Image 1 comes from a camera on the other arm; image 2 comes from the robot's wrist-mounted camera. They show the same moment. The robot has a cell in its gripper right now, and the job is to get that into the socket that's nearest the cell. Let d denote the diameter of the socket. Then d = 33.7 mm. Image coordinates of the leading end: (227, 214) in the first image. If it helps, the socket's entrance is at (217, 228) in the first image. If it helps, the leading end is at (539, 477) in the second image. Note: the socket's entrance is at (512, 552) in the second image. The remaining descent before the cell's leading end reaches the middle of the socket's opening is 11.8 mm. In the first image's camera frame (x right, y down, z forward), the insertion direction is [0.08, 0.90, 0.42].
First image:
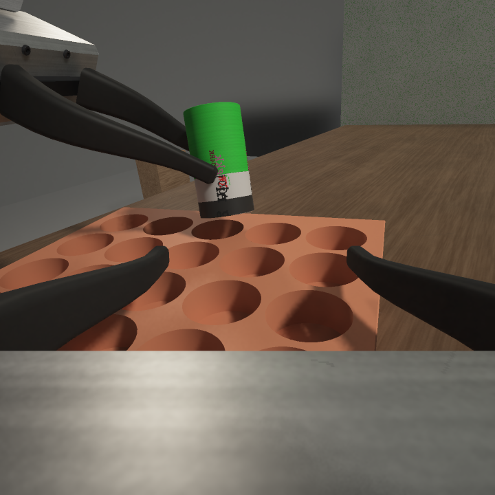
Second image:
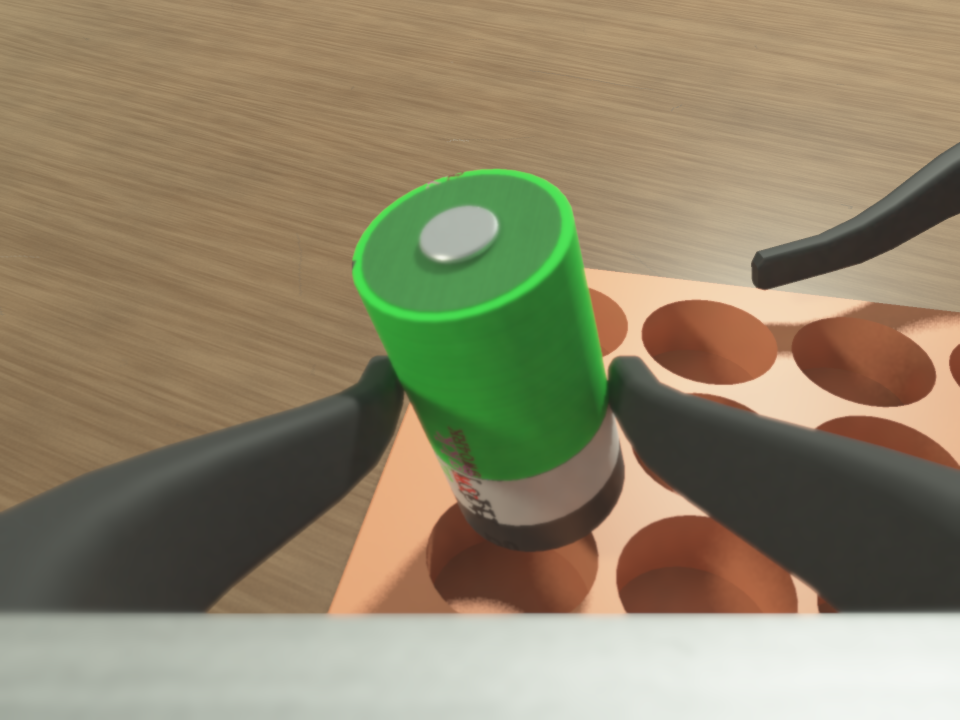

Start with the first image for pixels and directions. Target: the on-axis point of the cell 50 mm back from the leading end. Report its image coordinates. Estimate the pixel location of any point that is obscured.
(214, 129)
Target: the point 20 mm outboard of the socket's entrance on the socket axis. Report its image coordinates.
(213, 198)
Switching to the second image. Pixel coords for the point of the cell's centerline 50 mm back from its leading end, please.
(478, 292)
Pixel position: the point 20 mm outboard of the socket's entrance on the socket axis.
(514, 485)
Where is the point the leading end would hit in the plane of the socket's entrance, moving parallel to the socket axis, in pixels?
(537, 516)
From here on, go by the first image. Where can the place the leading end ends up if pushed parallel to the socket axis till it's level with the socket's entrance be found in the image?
(229, 232)
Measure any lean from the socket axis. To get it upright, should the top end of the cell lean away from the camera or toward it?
toward
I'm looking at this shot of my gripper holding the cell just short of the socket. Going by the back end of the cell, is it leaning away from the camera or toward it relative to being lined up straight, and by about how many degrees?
Away from the camera, 15°
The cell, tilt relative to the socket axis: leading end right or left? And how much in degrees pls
right, 2 degrees
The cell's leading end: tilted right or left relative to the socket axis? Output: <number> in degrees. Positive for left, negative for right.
-2
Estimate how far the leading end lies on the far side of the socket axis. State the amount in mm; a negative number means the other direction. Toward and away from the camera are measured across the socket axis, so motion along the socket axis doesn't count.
-7.5
